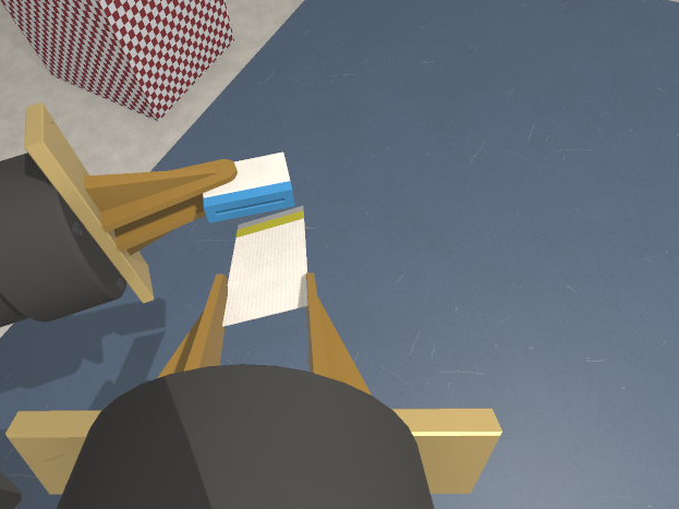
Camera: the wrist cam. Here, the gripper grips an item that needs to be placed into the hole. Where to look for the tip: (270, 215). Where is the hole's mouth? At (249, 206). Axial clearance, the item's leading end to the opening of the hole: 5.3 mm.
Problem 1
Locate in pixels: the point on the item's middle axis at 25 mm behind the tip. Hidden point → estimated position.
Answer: (268, 250)
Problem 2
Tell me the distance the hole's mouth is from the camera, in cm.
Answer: 17.3 cm
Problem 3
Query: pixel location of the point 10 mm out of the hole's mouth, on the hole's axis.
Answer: (252, 225)
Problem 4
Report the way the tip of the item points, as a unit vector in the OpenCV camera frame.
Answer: [0.01, -0.63, 0.78]
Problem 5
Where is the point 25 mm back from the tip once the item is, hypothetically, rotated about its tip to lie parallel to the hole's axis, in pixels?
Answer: (279, 266)
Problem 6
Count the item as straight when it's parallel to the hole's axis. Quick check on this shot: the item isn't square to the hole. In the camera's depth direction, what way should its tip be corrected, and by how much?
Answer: Toward the camera, 19°
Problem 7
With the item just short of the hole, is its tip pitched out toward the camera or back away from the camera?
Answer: Back away from the camera
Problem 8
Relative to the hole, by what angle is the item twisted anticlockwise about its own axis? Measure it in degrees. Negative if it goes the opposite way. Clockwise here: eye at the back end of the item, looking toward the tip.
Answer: 10
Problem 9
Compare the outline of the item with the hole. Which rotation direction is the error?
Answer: Counterclockwise
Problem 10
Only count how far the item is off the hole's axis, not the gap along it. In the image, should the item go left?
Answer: Yes
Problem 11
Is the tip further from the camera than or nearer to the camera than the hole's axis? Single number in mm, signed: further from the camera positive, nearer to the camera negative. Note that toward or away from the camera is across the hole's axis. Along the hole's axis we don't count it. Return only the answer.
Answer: 1.4
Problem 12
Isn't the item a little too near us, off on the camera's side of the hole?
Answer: No
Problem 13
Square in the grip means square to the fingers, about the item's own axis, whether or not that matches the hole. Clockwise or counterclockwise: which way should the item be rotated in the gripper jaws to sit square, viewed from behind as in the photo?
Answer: Clockwise
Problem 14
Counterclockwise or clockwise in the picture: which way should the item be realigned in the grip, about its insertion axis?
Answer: clockwise
